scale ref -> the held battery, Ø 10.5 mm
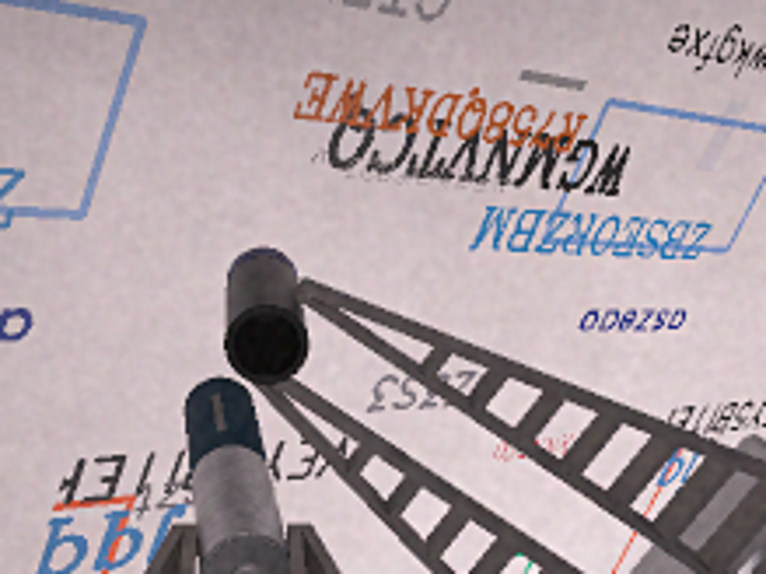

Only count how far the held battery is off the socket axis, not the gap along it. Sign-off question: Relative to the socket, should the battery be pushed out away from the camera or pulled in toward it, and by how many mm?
In toward the camera, 2 mm

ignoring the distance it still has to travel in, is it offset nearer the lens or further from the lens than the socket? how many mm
further from the lens, 2 mm

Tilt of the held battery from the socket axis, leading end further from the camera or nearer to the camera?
Nearer

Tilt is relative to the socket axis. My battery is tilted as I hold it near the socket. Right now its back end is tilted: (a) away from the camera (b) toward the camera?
a

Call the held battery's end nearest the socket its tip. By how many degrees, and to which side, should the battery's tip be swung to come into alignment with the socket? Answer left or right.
5 degrees, right

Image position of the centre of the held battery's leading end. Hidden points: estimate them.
(219, 408)

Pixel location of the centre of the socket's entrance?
(266, 345)

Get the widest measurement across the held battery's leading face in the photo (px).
67 px

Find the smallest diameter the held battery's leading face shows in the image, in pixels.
61 px

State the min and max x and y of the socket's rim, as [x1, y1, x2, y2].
[233, 312, 300, 376]

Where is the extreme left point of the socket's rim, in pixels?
(233, 345)

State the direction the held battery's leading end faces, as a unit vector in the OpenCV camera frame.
[-0.07, -0.25, 0.97]

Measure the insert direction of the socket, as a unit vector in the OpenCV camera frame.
[0.02, -0.20, 0.98]

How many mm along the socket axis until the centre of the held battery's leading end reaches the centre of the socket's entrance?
23 mm

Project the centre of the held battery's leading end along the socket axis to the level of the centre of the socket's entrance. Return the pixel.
(221, 355)

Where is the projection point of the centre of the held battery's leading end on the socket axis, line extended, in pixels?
(270, 397)
